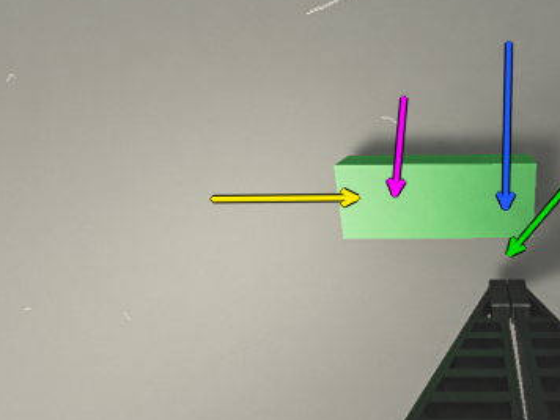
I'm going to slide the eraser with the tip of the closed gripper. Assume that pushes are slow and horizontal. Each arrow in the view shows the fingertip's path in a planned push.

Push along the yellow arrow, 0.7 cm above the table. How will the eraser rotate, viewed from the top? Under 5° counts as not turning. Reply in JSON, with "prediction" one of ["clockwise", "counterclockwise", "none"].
{"prediction": "none"}
